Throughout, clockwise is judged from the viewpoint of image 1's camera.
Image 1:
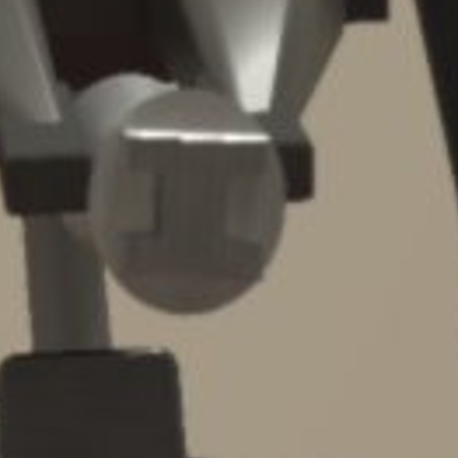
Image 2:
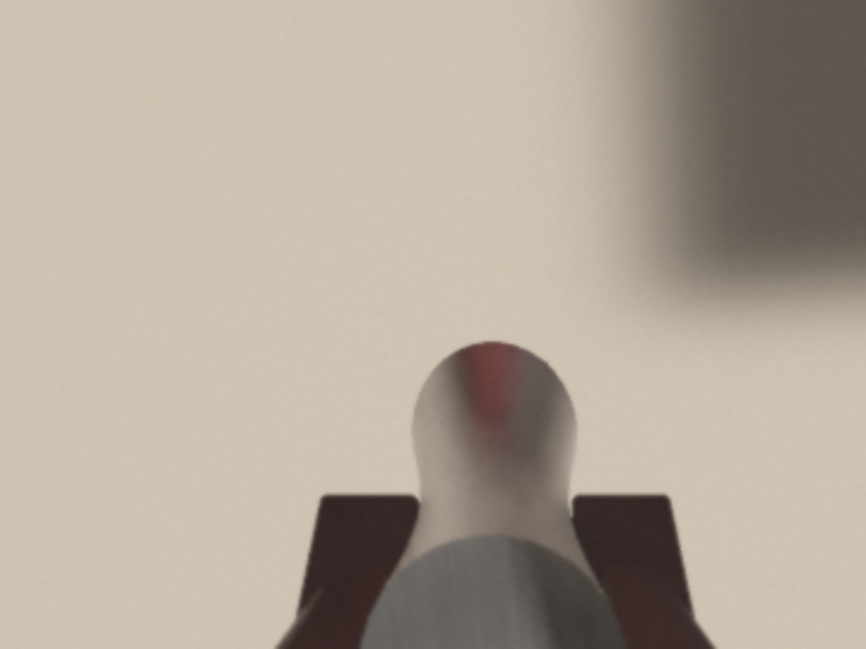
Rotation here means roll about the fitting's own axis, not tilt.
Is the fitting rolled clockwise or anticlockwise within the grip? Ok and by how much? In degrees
5.4° clockwise
